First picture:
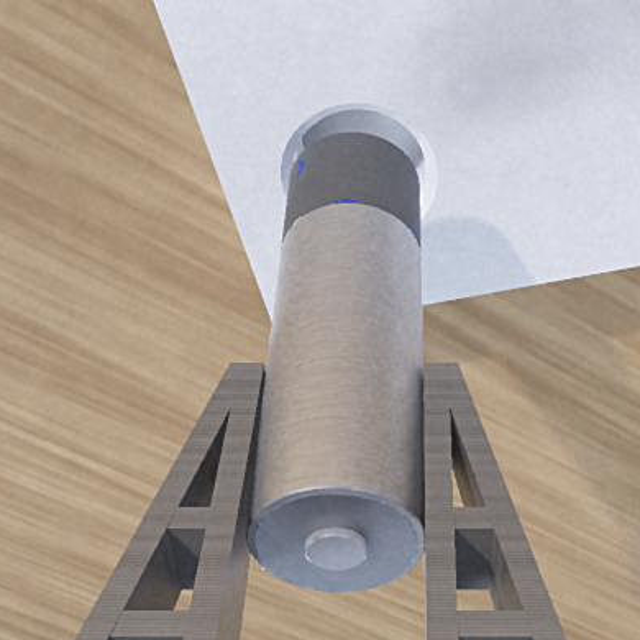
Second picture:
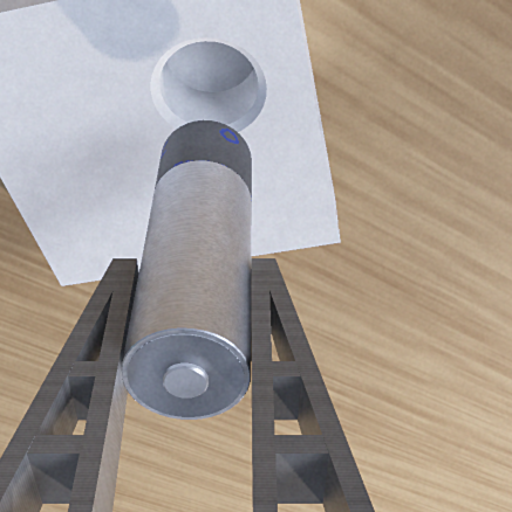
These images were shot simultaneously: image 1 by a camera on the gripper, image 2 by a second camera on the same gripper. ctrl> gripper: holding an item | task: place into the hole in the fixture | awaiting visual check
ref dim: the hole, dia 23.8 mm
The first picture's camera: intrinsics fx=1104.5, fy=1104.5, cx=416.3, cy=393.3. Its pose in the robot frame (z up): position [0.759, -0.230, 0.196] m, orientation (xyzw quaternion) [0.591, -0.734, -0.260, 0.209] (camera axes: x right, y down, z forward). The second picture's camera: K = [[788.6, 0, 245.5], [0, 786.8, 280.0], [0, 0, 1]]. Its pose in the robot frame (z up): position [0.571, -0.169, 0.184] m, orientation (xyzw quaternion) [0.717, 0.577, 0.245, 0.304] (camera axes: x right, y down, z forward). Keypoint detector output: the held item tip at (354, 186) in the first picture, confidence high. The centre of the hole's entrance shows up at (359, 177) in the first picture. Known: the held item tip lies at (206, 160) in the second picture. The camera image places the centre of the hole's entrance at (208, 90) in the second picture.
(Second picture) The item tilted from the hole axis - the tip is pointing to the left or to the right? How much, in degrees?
Right, 1°
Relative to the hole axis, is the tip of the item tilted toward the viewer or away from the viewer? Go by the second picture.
Away
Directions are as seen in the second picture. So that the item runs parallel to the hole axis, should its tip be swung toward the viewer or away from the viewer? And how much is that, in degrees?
Toward, 7°
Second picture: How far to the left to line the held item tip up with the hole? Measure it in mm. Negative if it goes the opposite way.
0
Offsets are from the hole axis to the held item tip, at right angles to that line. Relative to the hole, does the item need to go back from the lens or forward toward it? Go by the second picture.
Forward toward the lens, 8 mm.
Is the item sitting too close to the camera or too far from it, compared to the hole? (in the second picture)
Too far
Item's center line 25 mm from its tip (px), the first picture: (349, 289)
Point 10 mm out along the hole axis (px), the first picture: (356, 205)
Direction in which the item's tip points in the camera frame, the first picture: [-0.01, -0.73, 0.69]
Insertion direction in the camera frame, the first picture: [0.00, -0.63, 0.78]
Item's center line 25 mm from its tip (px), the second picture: (200, 221)
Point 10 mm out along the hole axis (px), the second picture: (207, 114)
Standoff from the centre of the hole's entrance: 17 mm
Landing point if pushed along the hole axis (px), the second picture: (208, 117)
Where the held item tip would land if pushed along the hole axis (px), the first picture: (359, 137)
